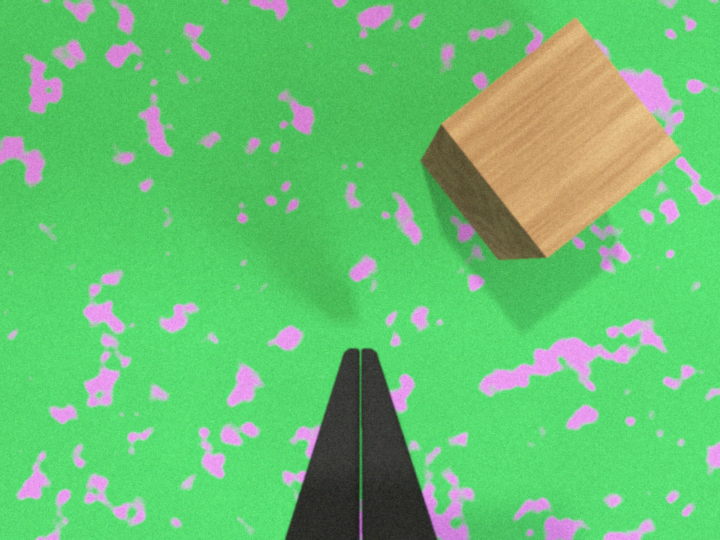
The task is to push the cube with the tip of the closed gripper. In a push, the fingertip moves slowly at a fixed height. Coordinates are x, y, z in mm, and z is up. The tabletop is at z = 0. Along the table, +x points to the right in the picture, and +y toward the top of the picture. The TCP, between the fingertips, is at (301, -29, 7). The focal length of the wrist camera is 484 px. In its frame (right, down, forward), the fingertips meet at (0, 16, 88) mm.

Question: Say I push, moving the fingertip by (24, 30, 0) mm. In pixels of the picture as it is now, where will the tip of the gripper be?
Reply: (494, 187)

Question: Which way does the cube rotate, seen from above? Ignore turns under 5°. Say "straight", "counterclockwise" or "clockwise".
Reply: straight
